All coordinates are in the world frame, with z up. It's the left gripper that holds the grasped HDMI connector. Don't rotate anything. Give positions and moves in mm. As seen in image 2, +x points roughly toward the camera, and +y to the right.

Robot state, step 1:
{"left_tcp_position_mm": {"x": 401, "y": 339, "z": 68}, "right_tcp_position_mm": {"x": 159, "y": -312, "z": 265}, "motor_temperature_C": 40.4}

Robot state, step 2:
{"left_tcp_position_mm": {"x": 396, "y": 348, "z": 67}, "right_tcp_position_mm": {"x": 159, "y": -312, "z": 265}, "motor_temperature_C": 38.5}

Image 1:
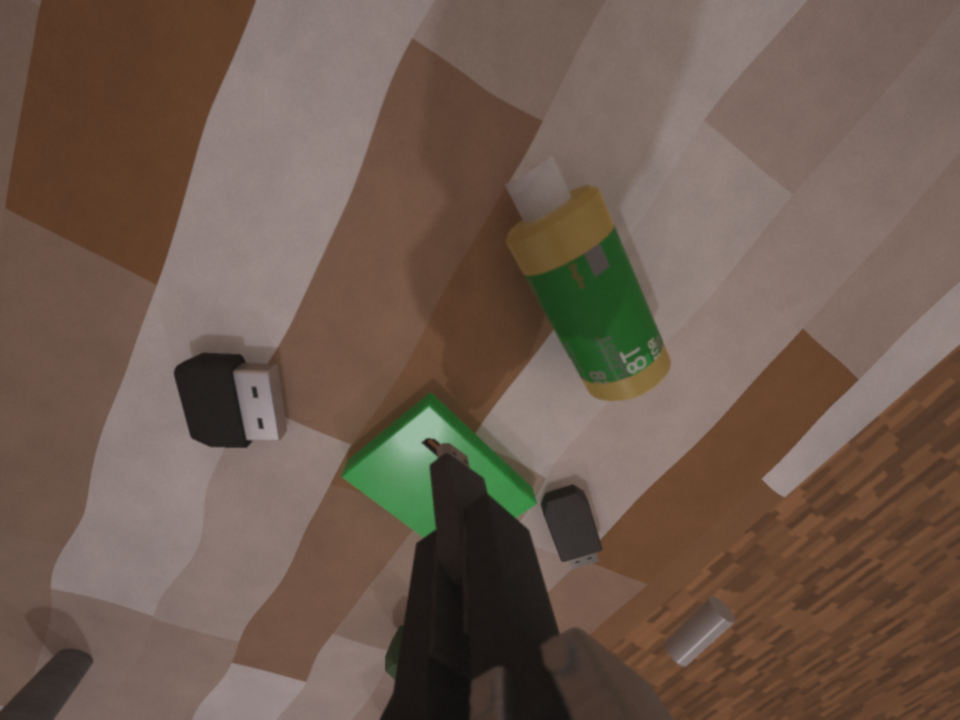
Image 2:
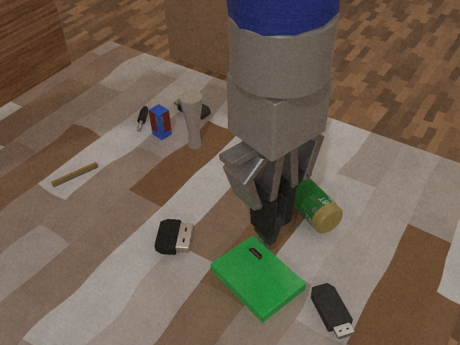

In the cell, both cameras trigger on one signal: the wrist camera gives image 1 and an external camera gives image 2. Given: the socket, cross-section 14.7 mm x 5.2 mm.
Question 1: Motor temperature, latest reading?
38.5 C
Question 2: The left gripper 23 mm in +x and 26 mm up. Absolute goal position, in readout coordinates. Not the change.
{"x": 419, "y": 348, "z": 93}
